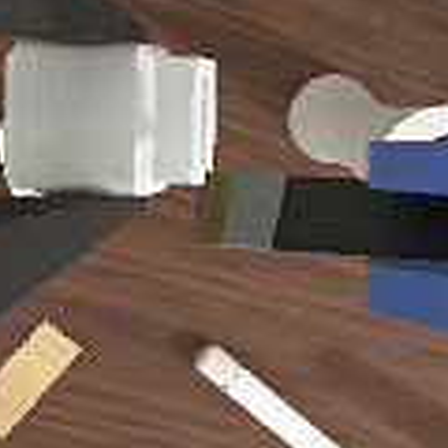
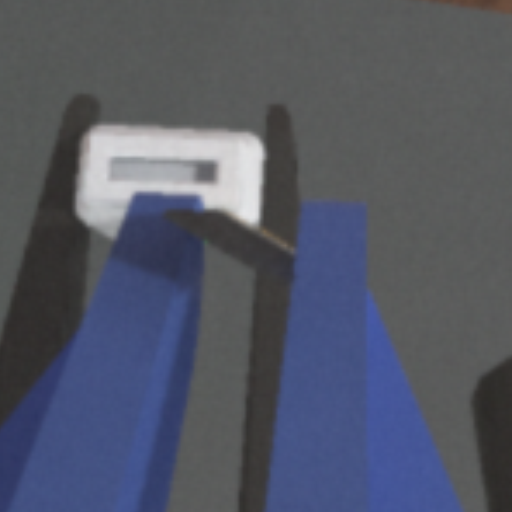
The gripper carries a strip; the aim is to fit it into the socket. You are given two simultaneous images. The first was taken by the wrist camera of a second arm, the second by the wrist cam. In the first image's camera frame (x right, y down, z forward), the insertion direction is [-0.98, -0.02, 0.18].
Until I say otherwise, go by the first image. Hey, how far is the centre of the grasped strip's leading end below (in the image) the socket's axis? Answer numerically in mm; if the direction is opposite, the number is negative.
10.2
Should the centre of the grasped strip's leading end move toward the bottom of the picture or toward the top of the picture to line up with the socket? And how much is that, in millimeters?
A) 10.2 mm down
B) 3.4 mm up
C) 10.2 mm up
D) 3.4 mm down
C
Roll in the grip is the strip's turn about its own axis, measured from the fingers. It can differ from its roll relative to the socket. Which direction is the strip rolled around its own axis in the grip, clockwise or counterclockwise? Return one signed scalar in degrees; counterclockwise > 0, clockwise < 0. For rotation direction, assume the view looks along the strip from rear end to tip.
-26.8
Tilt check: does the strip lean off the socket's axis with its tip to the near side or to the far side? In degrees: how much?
6.0° to the far side
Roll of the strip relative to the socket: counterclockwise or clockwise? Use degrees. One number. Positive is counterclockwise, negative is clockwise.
-26.8
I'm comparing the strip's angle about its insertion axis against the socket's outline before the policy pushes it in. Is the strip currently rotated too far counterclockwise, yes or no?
No.
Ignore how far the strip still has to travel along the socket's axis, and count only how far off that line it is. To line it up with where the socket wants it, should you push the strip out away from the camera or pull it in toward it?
Push out
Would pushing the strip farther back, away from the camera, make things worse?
No
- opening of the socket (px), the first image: [205, 120]
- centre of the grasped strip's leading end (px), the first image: [198, 207]
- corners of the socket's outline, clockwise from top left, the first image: [203, 77], [209, 78], [207, 163], [201, 163]
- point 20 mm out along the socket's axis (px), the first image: [371, 124]
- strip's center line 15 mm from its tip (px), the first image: [322, 214]
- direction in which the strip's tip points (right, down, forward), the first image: [-0.96, -0.03, 0.28]
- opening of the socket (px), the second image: [162, 169]
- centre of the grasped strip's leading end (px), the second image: [263, 235]
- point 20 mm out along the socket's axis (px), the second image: [136, 137]
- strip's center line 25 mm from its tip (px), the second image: [249, 240]
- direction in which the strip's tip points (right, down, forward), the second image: [-0.06, 0.15, 0.99]
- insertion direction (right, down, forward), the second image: [-0.06, 0.25, 0.97]
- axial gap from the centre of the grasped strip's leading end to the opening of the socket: 1.4 mm
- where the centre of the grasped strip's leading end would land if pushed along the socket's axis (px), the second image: [263, 236]
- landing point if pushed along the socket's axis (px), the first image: [186, 207]
